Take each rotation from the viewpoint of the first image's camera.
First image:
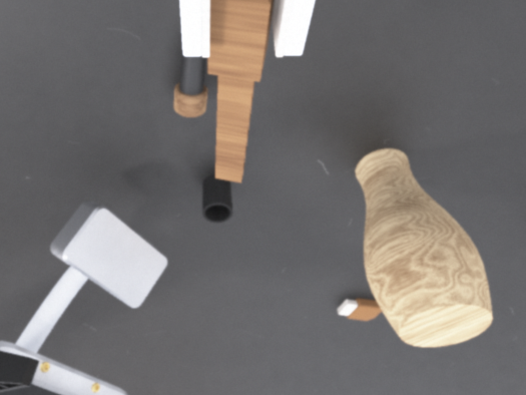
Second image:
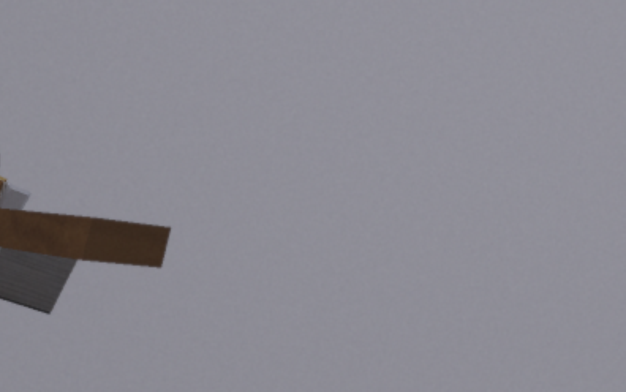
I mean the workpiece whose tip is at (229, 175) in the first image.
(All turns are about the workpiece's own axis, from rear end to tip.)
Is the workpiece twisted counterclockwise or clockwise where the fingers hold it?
Clockwise
